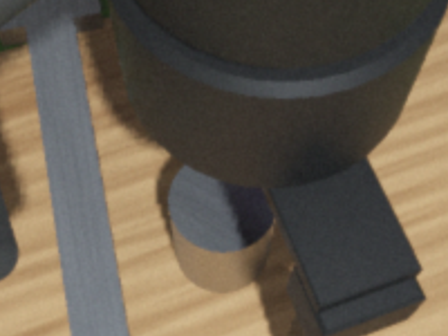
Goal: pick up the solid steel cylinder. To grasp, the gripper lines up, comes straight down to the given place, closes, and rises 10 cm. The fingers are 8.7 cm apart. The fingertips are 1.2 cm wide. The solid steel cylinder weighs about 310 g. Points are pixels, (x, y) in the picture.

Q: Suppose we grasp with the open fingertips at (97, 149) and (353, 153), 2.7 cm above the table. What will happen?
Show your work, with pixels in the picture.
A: Way in: clear.
Between the pads: nothing. They close 0.2 cm to the side of it.
Answer: The fingers miss it, and close on air.
